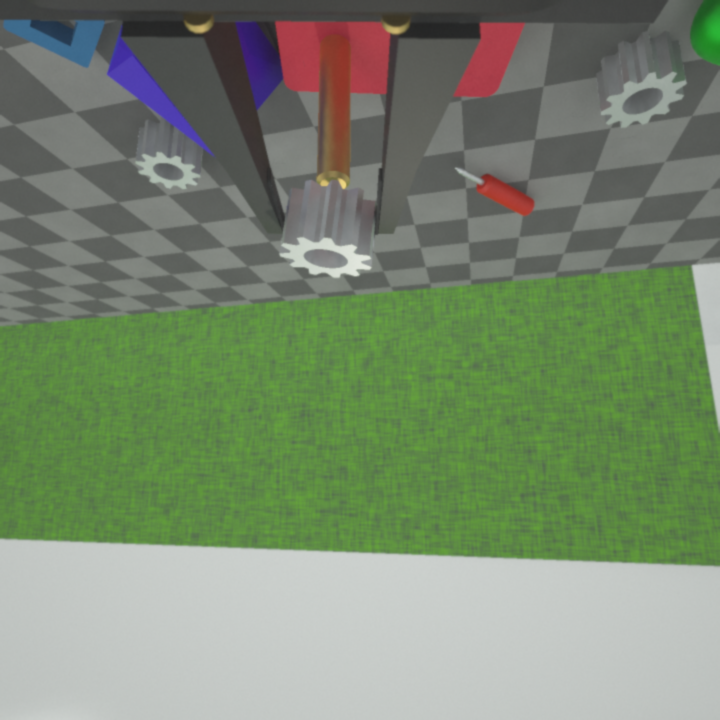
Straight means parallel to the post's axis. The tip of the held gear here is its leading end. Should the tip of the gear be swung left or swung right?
It should be swung left.
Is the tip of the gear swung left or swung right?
It's swung right.
